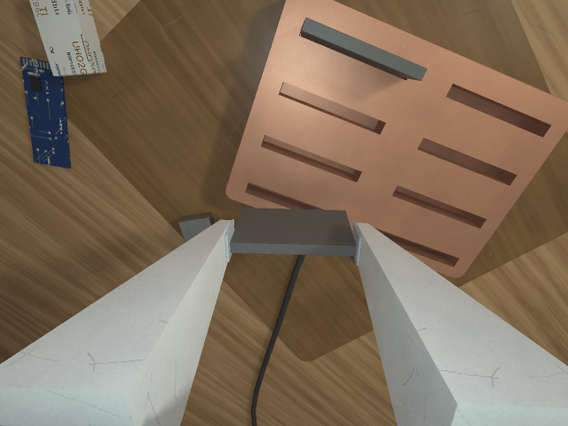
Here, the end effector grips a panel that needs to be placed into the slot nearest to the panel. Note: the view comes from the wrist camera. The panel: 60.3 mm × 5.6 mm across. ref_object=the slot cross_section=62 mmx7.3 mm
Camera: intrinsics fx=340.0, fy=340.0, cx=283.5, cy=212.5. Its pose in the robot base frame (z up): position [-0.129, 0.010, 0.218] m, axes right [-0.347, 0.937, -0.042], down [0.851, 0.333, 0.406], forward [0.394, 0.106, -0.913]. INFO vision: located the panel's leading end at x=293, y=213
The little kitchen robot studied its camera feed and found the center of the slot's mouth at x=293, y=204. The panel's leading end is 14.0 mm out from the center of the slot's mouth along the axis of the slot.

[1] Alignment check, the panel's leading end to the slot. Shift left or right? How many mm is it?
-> 1 mm left
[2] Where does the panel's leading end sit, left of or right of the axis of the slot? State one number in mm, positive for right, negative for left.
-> 1
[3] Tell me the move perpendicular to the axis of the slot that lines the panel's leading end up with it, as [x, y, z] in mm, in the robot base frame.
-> [0.2, -0.7, 0.0]
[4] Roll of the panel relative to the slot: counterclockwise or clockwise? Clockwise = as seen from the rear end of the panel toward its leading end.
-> counterclockwise
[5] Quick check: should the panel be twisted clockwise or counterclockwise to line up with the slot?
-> clockwise
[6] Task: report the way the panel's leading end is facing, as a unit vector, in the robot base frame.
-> [-0.01, 0.00, -1.00]
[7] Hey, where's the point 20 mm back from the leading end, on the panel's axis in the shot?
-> x=293, y=228
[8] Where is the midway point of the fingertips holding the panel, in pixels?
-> x=293, y=233
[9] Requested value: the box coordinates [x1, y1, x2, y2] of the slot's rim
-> [244, 182, 340, 225]
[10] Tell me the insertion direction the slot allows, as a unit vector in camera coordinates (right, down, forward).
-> [0.04, -0.41, 0.91]
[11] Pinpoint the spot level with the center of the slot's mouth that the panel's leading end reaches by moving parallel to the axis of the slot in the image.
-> x=294, y=204
